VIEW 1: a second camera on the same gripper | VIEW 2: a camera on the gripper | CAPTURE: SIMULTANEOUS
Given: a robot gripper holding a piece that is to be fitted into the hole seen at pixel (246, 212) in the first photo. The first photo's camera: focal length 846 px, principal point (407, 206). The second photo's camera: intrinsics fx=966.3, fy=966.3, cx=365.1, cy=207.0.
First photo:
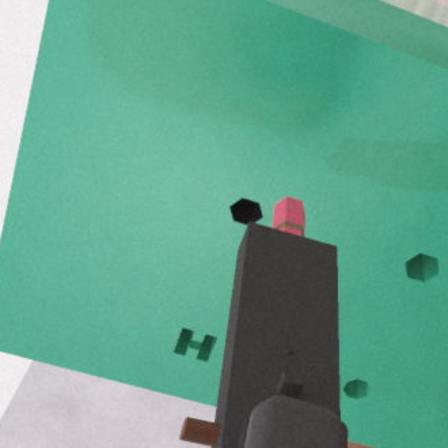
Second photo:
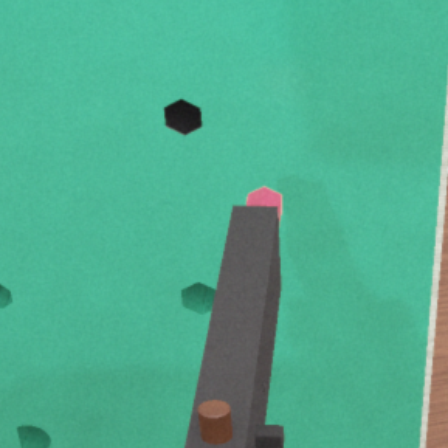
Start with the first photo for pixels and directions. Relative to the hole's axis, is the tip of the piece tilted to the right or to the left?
left
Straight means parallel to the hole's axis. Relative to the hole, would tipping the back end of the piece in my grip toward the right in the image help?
No
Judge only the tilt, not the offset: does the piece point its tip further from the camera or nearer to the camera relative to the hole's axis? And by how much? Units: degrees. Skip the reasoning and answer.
nearer, 1°
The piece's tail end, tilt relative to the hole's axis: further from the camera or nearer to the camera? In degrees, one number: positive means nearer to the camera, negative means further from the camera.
-1
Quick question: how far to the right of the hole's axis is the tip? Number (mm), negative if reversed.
5
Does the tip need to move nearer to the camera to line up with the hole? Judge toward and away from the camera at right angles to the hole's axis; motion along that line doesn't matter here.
no
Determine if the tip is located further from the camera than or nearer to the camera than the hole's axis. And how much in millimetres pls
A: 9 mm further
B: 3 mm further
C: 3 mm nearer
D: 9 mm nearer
D
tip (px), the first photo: (290, 208)
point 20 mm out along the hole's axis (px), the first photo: (225, 309)
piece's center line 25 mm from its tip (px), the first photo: (281, 360)
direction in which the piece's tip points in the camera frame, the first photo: [-0.08, -0.58, 0.81]
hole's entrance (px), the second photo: (183, 117)
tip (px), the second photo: (265, 201)
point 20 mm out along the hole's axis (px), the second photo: (151, 220)
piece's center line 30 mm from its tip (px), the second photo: (230, 426)
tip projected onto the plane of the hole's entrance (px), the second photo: (272, 147)
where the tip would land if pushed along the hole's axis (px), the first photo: (296, 162)
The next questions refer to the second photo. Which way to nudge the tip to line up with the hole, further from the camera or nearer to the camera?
nearer
